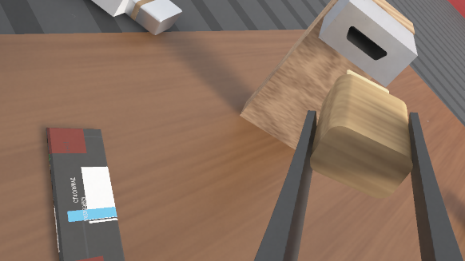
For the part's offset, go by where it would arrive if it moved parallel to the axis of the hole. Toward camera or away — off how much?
5.6 mm away from the camera.

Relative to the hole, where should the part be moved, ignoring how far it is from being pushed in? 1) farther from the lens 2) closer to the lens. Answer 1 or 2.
2

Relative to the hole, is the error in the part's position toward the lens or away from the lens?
Away from the lens

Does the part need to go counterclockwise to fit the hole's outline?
No

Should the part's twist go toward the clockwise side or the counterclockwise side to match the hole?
clockwise
